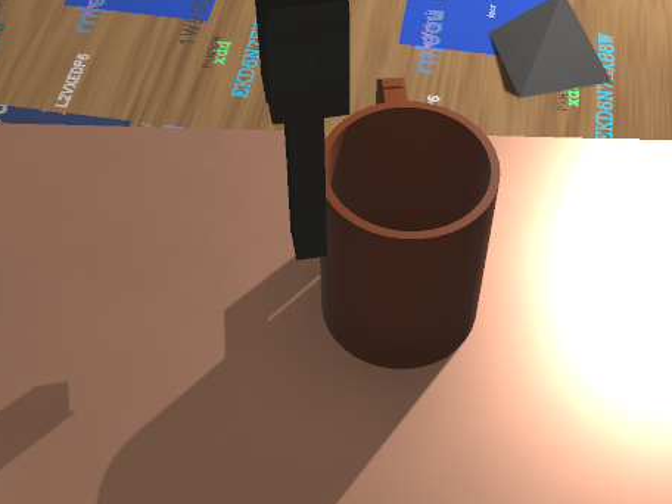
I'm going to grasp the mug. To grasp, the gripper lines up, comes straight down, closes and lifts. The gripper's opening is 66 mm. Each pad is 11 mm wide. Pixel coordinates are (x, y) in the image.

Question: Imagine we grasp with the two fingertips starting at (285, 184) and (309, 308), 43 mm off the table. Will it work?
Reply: No.
